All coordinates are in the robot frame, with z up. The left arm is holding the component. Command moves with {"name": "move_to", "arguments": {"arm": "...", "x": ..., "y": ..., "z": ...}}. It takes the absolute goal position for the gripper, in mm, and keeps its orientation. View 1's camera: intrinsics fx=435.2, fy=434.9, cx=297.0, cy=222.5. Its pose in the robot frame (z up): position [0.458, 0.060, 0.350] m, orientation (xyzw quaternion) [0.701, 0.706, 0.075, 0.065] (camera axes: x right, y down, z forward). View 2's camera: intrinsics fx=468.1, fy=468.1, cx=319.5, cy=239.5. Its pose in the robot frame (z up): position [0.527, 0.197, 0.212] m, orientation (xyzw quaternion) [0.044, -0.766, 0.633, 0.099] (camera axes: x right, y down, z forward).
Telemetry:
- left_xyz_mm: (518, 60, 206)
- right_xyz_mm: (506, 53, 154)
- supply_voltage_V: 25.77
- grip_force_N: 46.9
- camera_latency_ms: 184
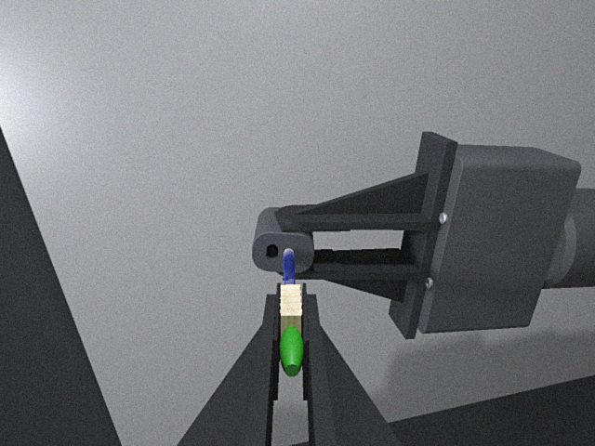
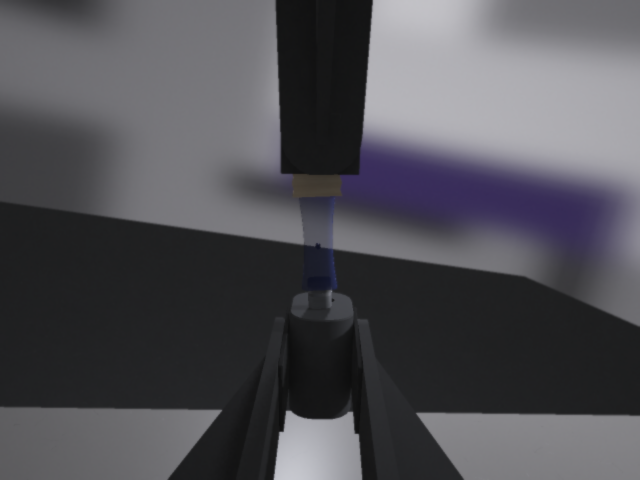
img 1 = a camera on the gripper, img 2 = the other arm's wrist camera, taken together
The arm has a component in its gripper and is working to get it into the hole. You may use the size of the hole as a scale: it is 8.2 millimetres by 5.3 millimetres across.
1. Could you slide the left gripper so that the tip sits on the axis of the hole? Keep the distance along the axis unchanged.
{"name": "move_to", "arguments": {"arm": "left", "x": 517, "y": 53, "z": 206}}
